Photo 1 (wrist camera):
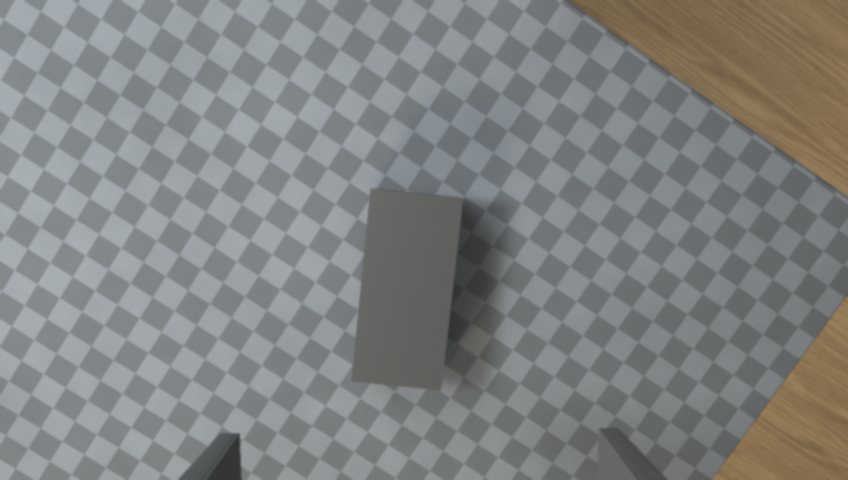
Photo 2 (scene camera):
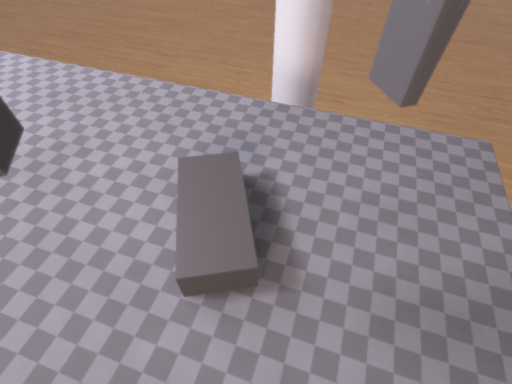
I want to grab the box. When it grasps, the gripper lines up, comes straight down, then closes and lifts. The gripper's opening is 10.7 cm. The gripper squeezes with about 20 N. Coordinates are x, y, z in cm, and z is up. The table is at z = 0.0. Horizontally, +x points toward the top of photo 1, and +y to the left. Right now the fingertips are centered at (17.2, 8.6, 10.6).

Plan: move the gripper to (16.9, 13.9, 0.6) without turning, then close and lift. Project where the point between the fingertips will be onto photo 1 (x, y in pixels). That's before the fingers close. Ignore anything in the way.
(306, 365)

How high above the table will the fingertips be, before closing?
0.6 cm

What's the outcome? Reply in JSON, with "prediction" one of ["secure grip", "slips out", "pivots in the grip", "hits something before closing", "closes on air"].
{"prediction": "hits something before closing"}
